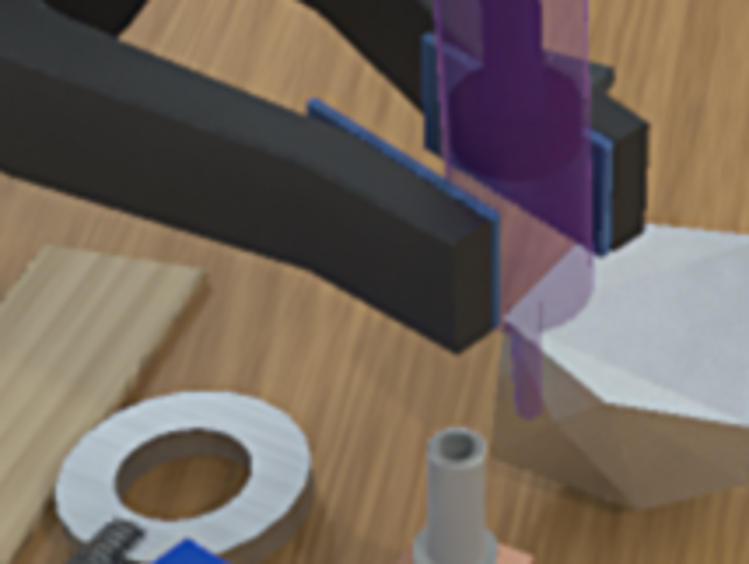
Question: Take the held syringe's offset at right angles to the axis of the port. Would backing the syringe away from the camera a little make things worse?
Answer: No
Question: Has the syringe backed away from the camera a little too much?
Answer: No
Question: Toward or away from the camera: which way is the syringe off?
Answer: Toward the camera
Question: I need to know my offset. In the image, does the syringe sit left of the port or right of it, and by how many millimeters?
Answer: Right of it, 9.7 mm
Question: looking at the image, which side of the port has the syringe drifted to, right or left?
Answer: right
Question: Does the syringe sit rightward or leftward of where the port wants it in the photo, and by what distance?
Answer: Rightward, 9.7 mm
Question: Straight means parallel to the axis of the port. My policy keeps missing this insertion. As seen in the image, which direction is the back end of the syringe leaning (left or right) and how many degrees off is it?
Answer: Left, 3.3 degrees
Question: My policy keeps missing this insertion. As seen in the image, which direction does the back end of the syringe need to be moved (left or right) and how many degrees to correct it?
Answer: Right, 3.3 degrees
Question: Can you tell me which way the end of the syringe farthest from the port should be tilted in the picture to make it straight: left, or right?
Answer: Right
